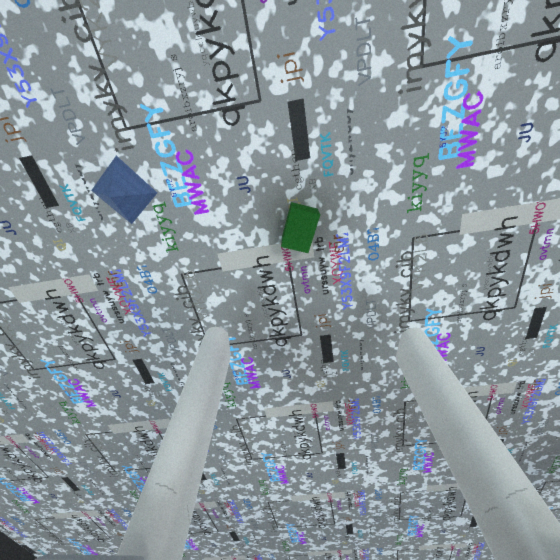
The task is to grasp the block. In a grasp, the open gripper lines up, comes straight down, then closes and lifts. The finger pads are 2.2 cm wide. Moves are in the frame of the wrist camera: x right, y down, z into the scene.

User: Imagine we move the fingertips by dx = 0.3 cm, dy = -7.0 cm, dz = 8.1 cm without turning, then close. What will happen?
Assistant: It's held firmly, and lifts cleanly.

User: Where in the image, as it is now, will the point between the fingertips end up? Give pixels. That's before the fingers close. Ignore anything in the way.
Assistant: (303, 225)

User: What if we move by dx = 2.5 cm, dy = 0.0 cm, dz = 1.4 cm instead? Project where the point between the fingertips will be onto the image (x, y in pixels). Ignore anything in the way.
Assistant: (360, 338)

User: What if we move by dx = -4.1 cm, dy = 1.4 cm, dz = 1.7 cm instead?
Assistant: (230, 364)

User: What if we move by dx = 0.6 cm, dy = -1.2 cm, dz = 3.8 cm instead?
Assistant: (316, 308)

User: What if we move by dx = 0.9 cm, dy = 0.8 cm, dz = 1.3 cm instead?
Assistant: (328, 353)
